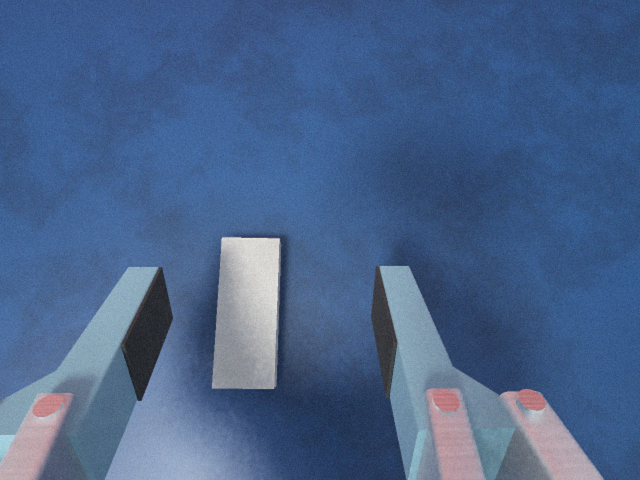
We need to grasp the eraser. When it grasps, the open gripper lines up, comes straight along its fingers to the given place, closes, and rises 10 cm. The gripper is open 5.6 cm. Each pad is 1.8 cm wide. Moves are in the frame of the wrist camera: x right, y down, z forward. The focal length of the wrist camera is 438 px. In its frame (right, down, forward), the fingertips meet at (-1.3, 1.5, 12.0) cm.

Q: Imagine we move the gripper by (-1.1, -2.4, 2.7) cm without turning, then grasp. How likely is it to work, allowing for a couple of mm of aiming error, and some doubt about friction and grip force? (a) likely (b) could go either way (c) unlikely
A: c

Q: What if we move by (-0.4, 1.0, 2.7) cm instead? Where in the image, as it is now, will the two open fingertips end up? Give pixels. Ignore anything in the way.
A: (182, 312) and (350, 311)

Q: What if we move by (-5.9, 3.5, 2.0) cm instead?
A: (4, 394) and (182, 392)

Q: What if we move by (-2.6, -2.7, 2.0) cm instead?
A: (108, 200) and (284, 200)

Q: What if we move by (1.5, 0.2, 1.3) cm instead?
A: (232, 293) and (416, 292)
